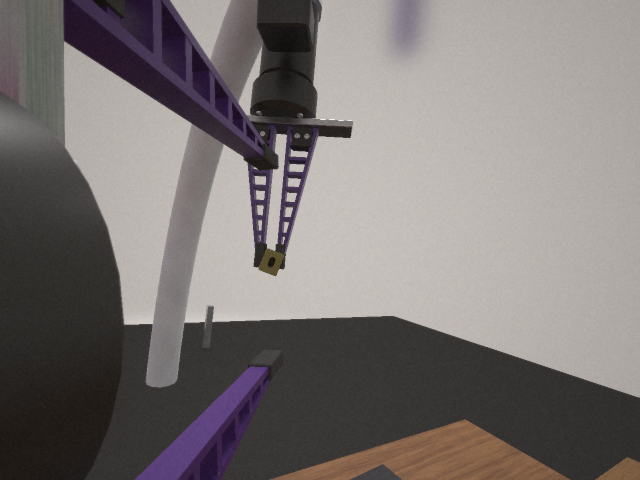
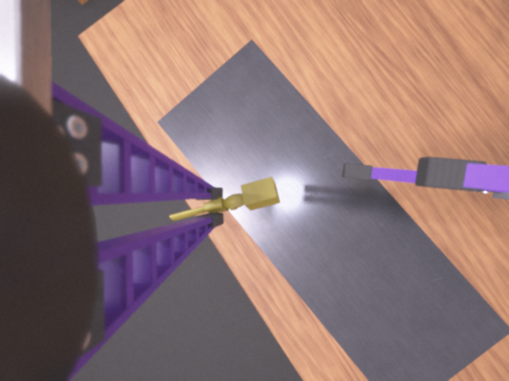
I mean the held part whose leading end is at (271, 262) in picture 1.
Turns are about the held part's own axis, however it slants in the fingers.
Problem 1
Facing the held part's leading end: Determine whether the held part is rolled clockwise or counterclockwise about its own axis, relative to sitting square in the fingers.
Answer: Clockwise
